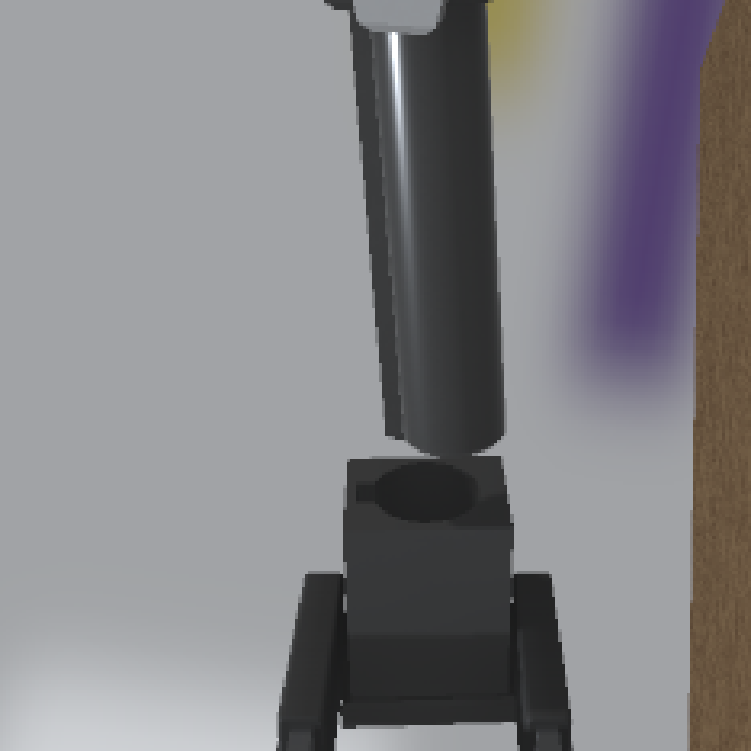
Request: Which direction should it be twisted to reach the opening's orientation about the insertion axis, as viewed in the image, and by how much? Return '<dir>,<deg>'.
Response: counterclockwise,12

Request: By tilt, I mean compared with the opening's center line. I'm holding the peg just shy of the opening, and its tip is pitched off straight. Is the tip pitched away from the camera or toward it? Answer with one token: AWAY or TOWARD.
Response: TOWARD

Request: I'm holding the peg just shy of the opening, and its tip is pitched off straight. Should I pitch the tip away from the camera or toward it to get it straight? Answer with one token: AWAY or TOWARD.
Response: AWAY

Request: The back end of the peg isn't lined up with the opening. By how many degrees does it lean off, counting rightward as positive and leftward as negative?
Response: -3°

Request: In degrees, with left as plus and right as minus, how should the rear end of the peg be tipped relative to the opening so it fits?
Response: -3°

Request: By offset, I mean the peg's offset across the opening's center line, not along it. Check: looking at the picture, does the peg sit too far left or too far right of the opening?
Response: Too far right
